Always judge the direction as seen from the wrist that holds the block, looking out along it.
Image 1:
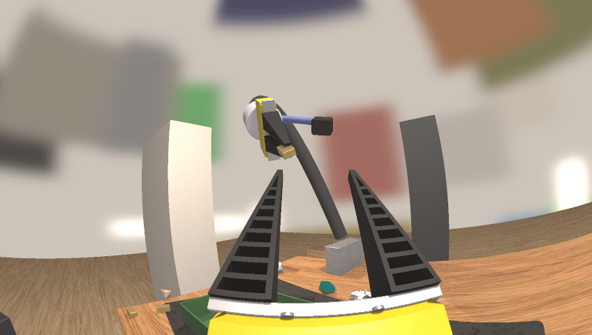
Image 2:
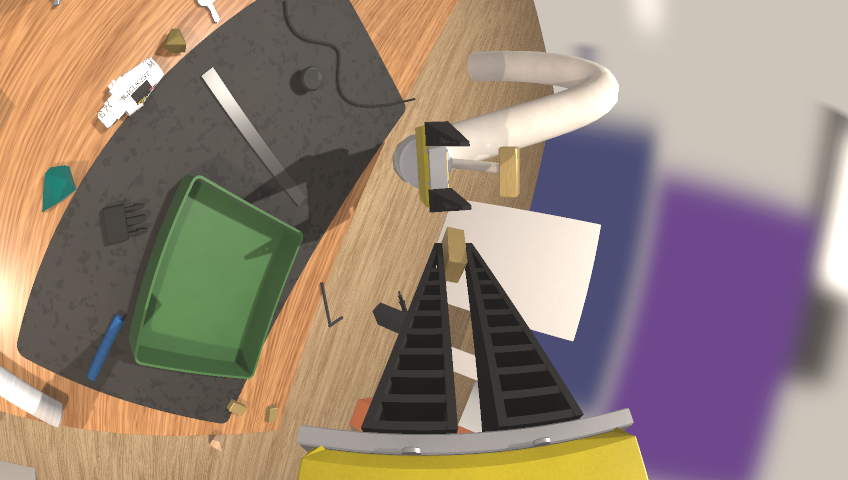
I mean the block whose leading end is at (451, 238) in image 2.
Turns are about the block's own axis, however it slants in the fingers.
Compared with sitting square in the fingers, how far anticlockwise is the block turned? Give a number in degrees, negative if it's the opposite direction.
-14
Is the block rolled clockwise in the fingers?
Yes
